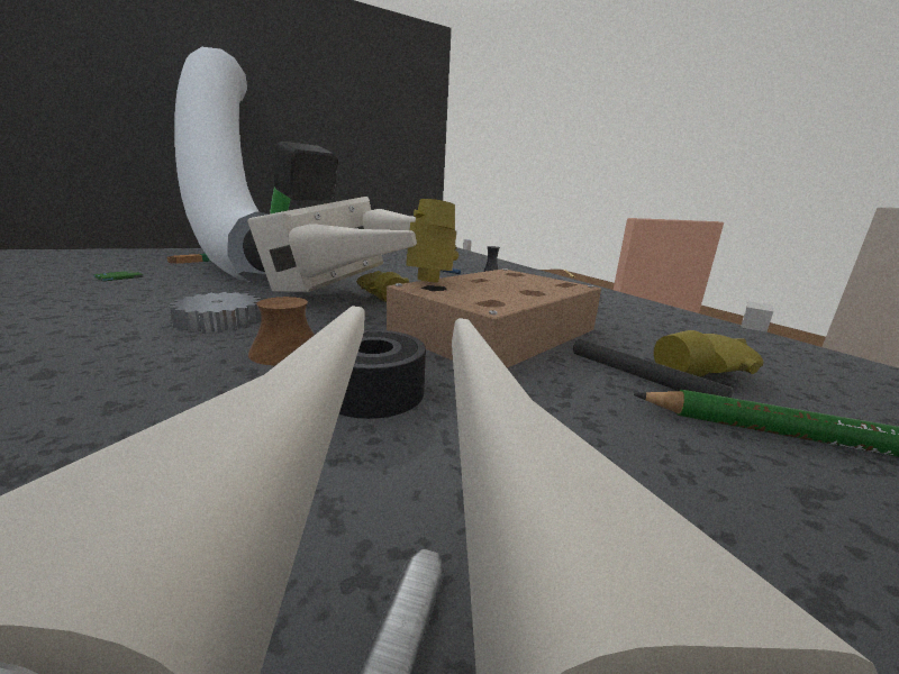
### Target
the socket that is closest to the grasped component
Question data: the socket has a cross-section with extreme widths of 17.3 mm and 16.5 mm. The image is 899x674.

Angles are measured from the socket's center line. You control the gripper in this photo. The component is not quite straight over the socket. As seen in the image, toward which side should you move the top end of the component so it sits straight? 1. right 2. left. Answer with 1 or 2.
2
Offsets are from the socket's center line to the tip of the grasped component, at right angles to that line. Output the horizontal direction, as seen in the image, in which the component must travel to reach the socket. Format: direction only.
right
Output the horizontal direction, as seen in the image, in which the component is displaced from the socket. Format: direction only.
left
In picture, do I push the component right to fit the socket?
Yes
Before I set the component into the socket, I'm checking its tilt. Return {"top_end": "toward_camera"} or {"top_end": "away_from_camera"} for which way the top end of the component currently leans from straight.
{"top_end": "away_from_camera"}
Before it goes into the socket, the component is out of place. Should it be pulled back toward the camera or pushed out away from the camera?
Pulled back
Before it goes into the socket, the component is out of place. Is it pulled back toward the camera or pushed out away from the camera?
Pushed out
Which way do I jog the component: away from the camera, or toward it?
toward
